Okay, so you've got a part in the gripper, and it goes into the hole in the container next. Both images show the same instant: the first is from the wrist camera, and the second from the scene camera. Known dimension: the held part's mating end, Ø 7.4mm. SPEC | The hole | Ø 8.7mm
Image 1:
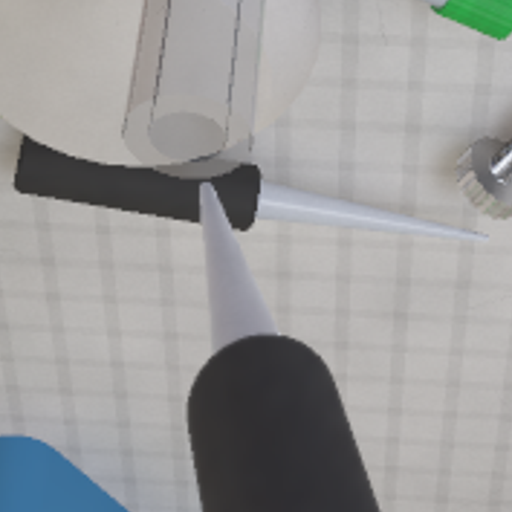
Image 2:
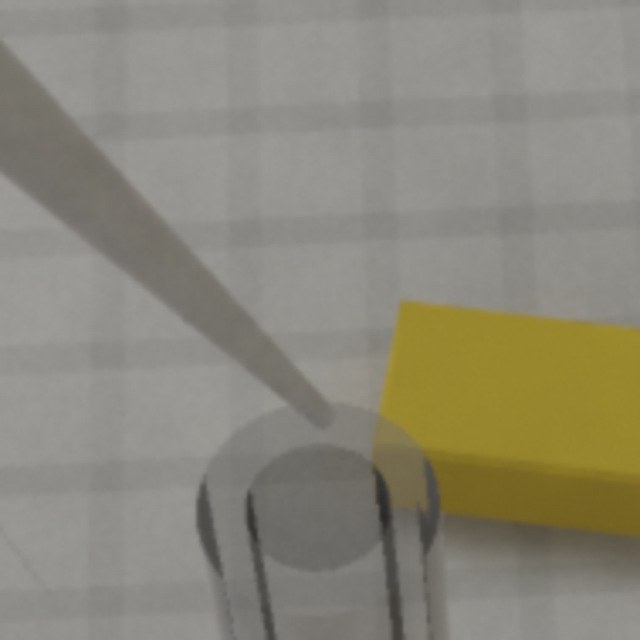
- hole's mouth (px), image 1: (187, 137)
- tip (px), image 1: (205, 188)
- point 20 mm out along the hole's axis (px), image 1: (166, 301)
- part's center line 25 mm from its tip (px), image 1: (232, 290)
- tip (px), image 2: (327, 419)
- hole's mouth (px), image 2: (318, 507)
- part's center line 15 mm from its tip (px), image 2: (168, 269)
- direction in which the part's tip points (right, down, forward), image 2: [0.56, 0.54, 0.63]
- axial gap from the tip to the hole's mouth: 5.8 mm
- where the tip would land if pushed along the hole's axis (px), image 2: (333, 468)
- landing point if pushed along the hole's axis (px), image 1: (211, 144)

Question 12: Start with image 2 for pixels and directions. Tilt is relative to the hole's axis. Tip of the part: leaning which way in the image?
Right

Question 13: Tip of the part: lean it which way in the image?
Left

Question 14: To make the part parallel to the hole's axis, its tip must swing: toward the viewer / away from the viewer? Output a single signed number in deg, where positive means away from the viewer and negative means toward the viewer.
16

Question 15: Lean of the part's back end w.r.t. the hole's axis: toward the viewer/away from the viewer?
away

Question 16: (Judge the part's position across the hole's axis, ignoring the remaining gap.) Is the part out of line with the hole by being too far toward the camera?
No

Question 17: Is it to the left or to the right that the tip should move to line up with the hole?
left

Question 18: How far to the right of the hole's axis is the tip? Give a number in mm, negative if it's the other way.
1.2
